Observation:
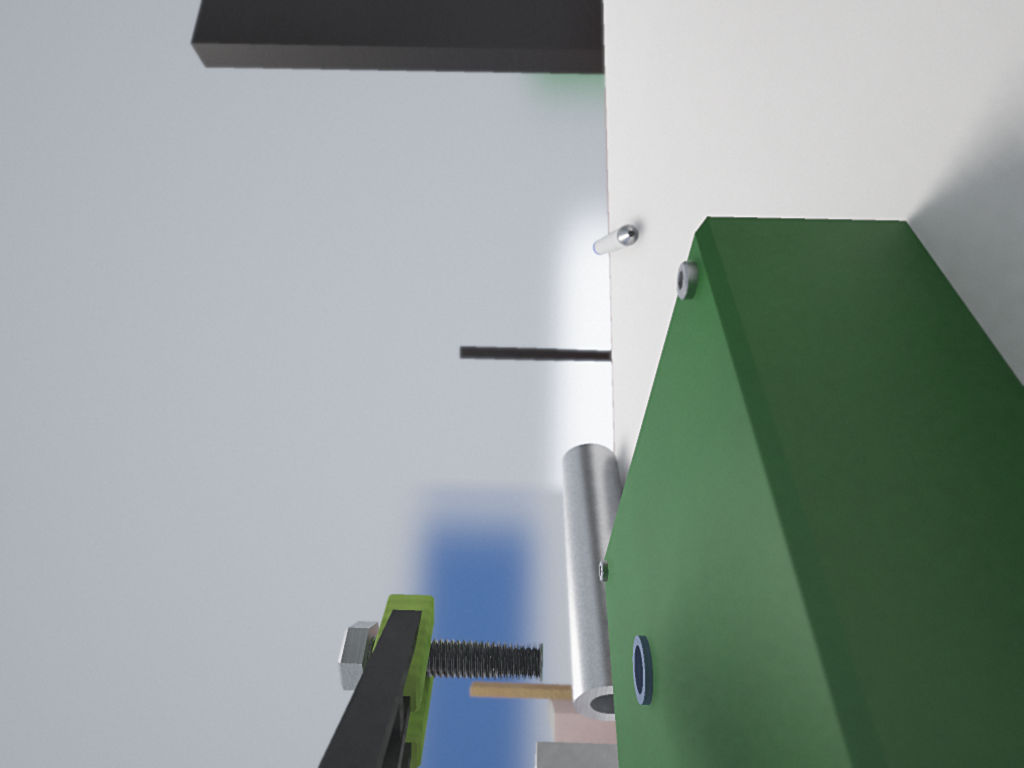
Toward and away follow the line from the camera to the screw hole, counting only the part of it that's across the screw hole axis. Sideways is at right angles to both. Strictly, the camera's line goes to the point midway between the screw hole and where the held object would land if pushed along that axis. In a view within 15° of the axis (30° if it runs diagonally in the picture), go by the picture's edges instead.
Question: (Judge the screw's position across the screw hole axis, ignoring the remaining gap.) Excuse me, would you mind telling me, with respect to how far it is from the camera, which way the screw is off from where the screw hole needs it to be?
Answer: Too far from the camera

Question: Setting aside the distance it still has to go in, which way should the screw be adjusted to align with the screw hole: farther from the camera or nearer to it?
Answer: Nearer

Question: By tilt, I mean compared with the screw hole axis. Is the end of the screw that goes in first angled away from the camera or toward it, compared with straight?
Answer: toward
